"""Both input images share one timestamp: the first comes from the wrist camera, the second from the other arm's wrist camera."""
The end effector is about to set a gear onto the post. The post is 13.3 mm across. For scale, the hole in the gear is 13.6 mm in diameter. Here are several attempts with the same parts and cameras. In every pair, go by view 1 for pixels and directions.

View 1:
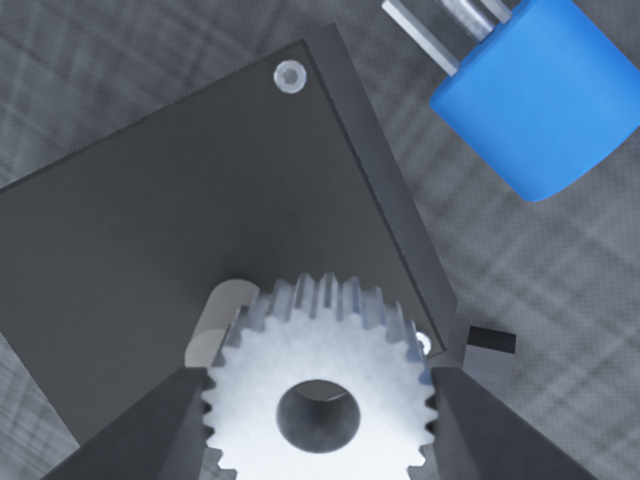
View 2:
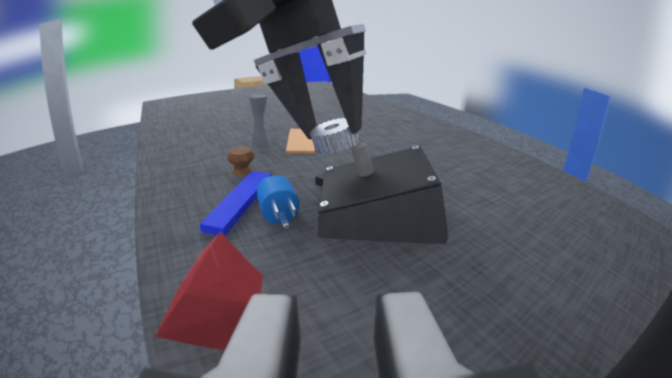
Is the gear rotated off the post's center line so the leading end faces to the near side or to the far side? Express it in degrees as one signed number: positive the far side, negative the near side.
1
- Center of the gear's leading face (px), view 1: [321, 368]
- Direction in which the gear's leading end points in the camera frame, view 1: [0.04, -0.30, 0.95]

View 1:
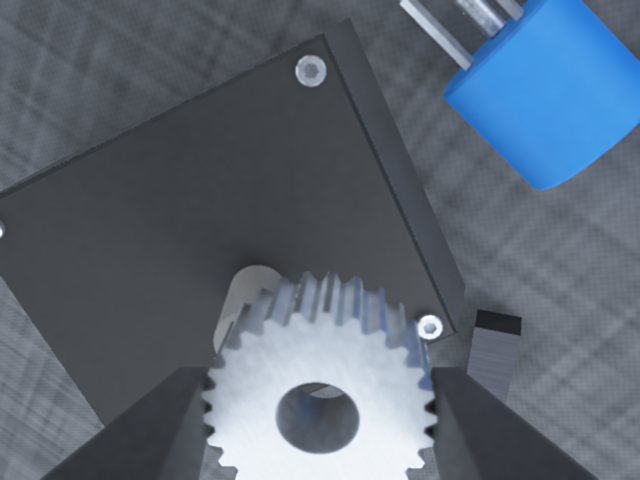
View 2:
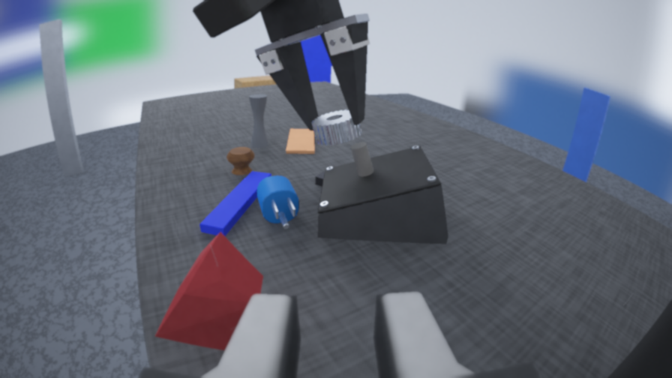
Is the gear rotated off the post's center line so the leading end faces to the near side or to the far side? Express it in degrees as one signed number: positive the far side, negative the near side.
-1
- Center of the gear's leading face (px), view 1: [324, 366]
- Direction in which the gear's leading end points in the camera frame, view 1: [0.08, -0.34, 0.94]

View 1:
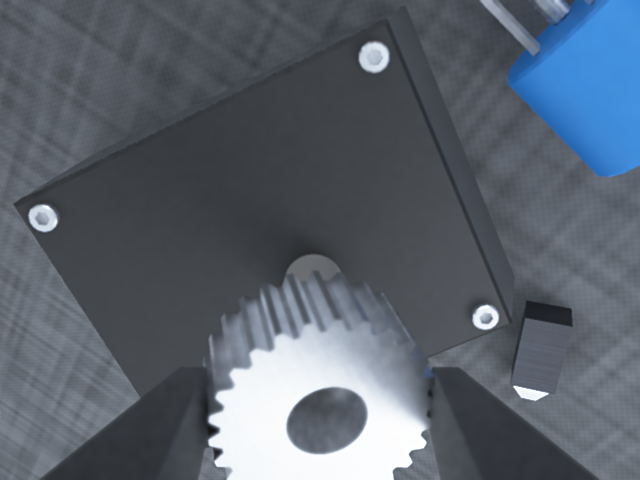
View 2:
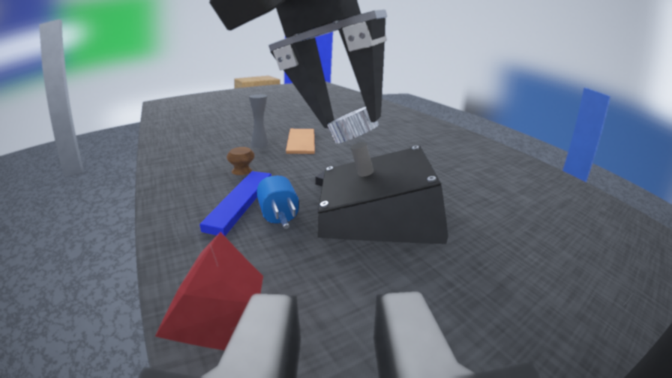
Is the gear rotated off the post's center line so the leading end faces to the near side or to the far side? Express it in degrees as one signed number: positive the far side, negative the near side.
-5
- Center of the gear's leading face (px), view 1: [307, 362]
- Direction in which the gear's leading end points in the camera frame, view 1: [-0.21, -0.41, 0.89]

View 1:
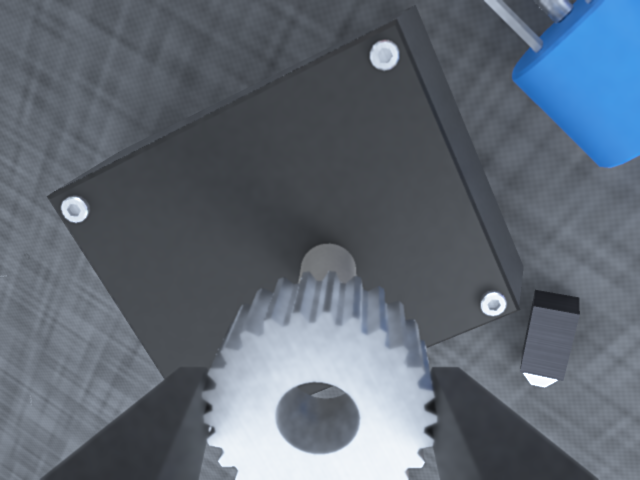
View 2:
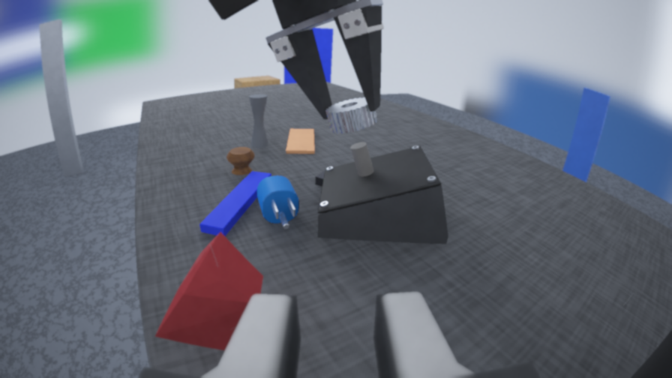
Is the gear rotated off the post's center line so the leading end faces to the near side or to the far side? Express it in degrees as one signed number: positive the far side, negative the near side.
0
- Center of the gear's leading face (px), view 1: [324, 366]
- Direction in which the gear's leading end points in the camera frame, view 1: [0.07, -0.33, 0.94]

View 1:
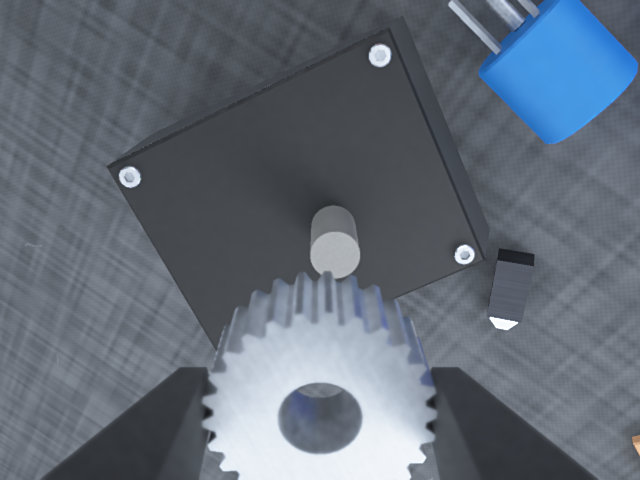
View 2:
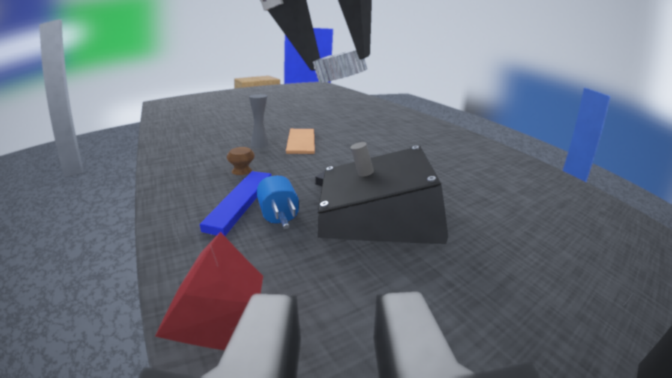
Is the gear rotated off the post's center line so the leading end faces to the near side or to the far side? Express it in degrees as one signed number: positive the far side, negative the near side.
0
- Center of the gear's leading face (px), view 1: [319, 365]
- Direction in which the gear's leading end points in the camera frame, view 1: [0.00, -0.34, 0.94]
